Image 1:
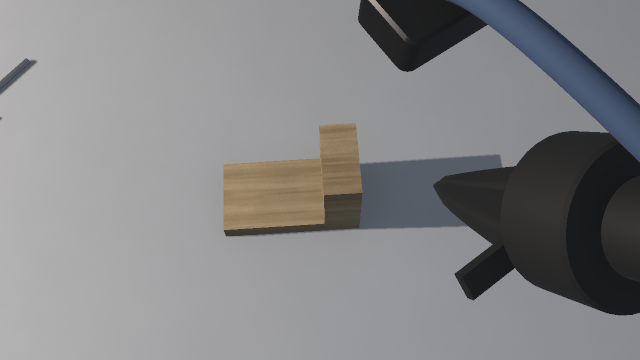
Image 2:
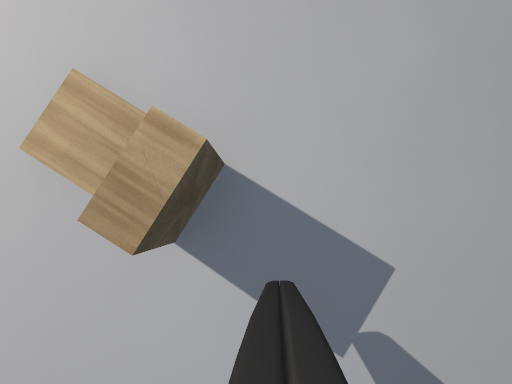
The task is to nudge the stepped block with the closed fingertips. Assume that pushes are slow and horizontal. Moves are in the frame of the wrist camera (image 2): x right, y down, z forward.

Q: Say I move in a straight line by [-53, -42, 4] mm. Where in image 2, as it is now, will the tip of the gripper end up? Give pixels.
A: [150, 182]

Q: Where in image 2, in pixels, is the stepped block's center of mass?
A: [141, 169]

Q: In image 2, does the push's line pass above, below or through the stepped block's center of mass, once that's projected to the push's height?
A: Through it

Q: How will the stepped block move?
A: It slides along with almost no turn.

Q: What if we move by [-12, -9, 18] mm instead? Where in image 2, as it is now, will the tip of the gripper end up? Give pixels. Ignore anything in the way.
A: [249, 254]
